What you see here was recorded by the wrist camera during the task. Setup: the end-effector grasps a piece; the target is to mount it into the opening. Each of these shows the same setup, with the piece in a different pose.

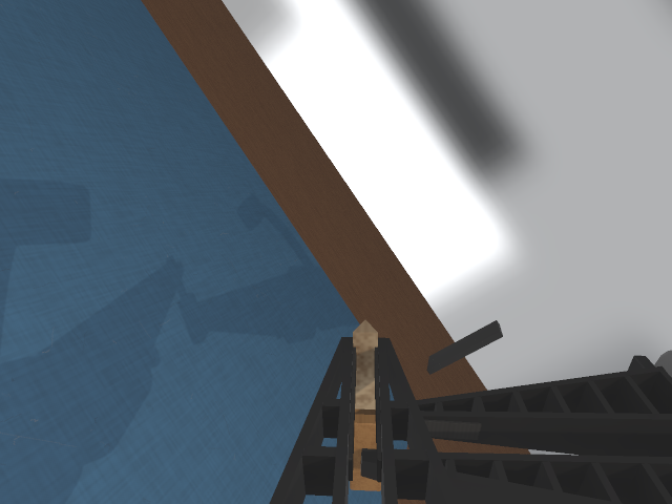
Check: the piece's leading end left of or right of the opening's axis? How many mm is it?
left, 0.3 mm
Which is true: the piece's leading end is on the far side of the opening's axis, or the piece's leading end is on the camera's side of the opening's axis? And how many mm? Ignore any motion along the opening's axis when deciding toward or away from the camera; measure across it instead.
0.0 mm
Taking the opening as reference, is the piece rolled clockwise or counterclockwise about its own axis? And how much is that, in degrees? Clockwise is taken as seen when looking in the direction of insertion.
0°
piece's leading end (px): x=365, y=404
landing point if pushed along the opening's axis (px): x=365, y=408
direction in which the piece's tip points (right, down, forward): [0.03, 0.89, 0.45]
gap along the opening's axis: 2.1 mm

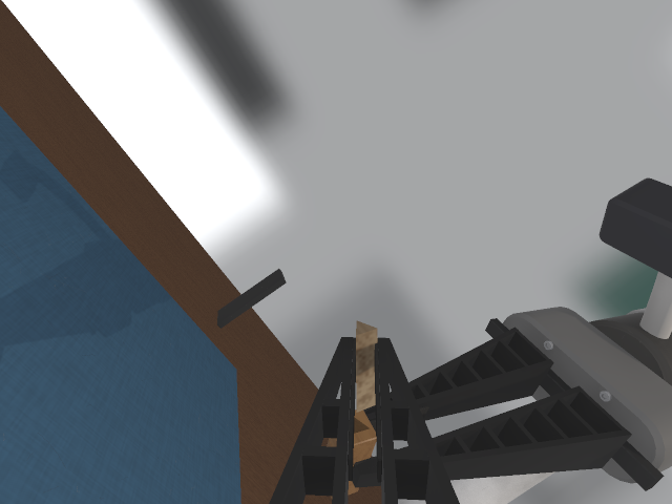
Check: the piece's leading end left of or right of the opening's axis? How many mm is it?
0.0 mm
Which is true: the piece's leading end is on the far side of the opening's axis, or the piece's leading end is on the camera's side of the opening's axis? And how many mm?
0.0 mm
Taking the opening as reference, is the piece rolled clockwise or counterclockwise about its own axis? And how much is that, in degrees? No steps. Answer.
counterclockwise, 1°
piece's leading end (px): x=363, y=404
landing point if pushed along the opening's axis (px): x=356, y=425
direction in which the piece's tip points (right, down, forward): [0.03, 0.89, 0.45]
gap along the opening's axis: 11.9 mm

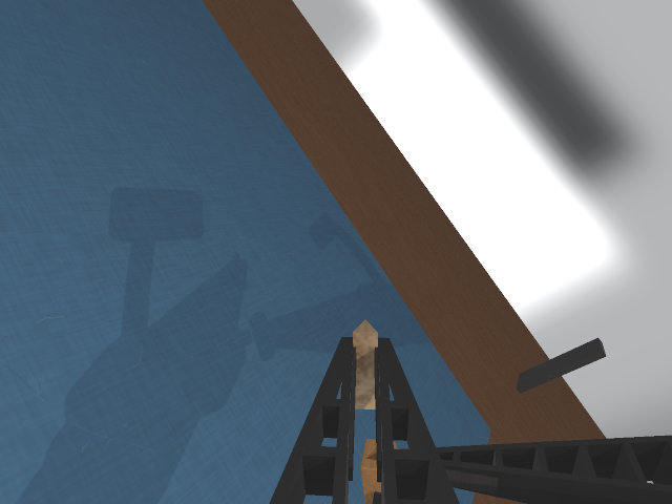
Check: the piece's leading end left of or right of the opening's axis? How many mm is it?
left, 2.8 mm
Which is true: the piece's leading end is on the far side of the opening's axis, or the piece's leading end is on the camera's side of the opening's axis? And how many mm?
far side, 0.1 mm
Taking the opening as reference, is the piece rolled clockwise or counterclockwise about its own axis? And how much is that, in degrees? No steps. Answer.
counterclockwise, 10°
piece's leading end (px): x=365, y=404
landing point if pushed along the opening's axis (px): x=370, y=454
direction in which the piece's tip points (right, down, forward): [0.03, 0.89, 0.45]
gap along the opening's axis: 24.8 mm

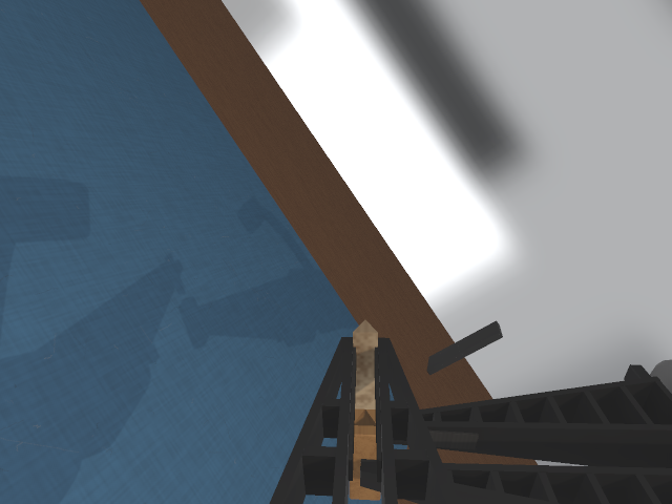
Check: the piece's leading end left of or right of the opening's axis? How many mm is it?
0.0 mm
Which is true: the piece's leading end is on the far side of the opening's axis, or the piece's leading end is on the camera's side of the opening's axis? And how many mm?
0.0 mm
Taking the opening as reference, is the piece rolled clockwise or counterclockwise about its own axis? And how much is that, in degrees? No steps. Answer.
0°
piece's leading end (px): x=365, y=404
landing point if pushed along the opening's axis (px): x=365, y=419
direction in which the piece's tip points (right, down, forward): [0.03, 0.89, 0.45]
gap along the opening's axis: 7.5 mm

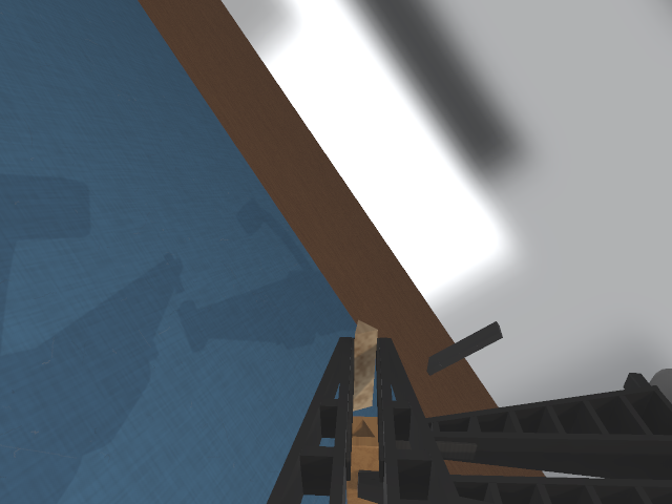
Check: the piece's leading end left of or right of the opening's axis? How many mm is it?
left, 1.2 mm
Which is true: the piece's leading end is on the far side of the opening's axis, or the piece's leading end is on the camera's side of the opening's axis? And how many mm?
far side, 2.3 mm
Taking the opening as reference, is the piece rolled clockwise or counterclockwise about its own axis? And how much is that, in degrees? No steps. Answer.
counterclockwise, 23°
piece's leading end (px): x=359, y=404
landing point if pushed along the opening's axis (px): x=359, y=425
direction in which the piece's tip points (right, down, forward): [-0.02, 0.89, 0.45]
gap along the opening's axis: 10.3 mm

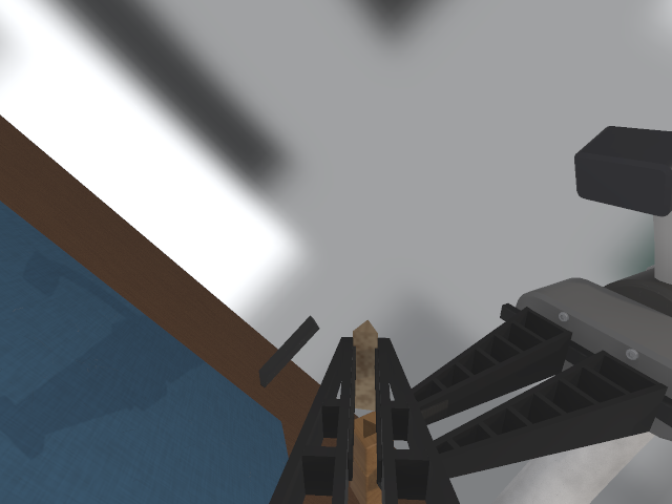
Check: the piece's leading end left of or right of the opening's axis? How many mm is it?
left, 1.4 mm
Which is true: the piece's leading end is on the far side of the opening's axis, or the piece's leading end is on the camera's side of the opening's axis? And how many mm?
far side, 0.6 mm
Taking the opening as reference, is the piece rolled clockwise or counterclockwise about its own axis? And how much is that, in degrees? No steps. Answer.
clockwise, 38°
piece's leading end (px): x=366, y=404
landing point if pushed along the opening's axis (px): x=366, y=427
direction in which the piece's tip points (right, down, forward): [0.04, 0.90, 0.44]
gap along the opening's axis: 10.6 mm

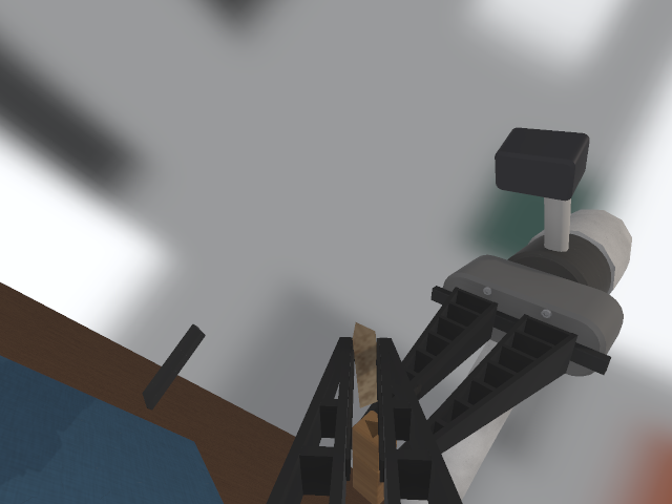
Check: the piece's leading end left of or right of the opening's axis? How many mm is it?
left, 3.0 mm
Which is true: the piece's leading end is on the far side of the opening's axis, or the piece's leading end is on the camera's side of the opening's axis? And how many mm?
camera's side, 2.6 mm
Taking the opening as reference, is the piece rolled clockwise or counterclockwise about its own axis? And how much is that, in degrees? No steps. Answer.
clockwise, 26°
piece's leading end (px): x=367, y=399
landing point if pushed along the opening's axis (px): x=366, y=432
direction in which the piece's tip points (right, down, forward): [0.10, 0.84, 0.53]
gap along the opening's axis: 16.7 mm
